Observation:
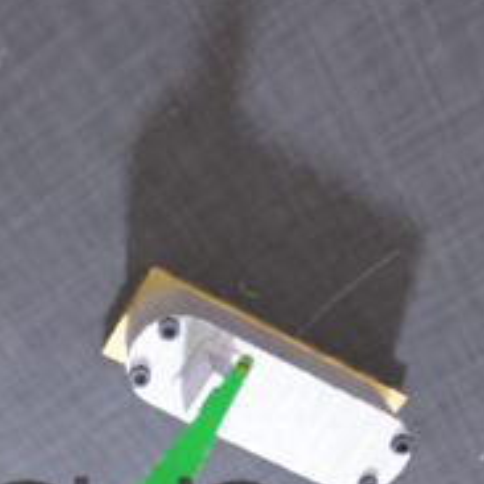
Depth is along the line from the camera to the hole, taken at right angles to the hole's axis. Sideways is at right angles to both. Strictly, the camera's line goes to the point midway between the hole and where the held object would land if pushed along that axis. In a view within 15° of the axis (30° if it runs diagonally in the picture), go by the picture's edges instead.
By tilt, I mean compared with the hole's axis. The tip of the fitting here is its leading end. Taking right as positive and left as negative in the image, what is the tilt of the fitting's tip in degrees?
15.6°

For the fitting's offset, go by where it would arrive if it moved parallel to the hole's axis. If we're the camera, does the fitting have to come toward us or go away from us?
away from us

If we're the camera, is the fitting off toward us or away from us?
toward us

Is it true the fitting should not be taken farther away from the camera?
No

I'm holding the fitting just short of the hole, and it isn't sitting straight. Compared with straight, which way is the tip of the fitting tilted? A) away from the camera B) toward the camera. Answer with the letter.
A

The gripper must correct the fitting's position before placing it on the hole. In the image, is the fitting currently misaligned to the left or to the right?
To the right

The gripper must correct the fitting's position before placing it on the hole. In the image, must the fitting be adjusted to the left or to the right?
To the left
